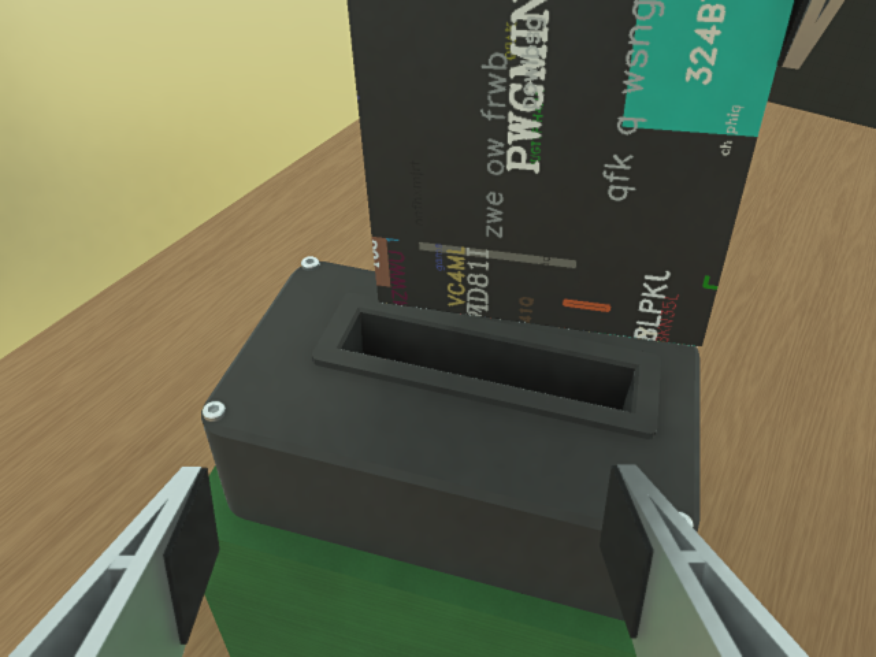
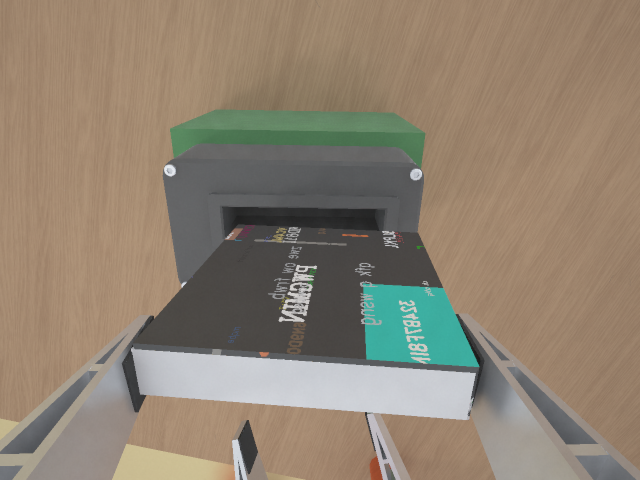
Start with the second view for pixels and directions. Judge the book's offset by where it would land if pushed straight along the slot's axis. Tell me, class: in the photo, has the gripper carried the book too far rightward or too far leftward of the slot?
It has carried it too far rightward.

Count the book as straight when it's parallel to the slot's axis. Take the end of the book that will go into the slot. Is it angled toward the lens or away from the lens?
Away from the lens

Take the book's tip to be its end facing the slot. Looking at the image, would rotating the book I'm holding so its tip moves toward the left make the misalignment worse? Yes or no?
No

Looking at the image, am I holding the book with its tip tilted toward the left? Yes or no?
No
